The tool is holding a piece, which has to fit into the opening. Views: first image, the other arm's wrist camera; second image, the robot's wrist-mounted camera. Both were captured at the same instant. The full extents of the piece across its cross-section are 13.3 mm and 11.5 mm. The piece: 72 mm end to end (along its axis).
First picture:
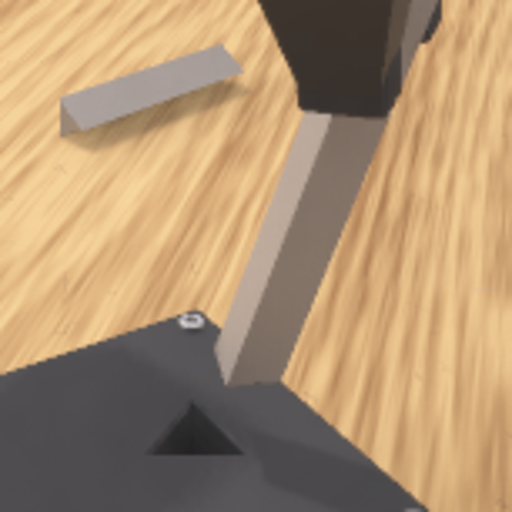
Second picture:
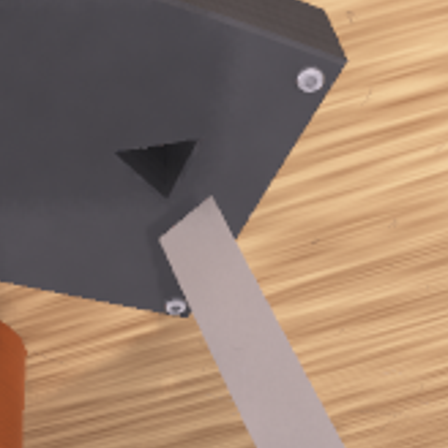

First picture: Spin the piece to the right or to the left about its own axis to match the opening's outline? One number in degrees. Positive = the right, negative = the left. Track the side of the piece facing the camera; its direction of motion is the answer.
-33

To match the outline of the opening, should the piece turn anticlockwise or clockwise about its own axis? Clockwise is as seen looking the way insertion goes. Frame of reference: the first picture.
Clockwise

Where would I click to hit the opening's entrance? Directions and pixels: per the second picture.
(159, 167)

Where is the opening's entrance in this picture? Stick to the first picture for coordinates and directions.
(196, 434)

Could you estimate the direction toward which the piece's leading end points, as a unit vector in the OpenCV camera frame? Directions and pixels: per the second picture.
[-0.43, -0.77, 0.48]

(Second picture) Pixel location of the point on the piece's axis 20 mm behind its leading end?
(238, 306)

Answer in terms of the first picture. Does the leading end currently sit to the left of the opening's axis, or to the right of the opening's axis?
Right

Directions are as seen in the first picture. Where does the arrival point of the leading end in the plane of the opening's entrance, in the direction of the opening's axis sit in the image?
(235, 425)

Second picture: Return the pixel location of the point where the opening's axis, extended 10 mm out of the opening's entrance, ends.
(162, 201)

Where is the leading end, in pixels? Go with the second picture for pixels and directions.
(195, 221)

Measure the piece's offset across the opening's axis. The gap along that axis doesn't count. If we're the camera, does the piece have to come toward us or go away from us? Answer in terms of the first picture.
toward us

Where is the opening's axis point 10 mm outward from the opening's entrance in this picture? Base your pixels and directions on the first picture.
(199, 389)

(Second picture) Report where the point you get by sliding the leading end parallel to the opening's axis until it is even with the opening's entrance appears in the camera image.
(191, 181)

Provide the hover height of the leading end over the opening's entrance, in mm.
12 mm

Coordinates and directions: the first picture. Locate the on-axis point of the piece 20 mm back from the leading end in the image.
(279, 274)

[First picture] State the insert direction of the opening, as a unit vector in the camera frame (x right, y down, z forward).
[-0.04, 0.84, 0.53]

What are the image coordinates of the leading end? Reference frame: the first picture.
(239, 374)

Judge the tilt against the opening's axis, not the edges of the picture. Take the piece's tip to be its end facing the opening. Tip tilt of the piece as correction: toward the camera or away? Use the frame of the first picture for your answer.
As correction, the tip should be tilted 10° away from the camera.

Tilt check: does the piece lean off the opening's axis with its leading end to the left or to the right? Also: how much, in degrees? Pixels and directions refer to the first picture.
Left, 15°

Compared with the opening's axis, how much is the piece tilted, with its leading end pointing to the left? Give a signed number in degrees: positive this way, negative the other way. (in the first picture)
15
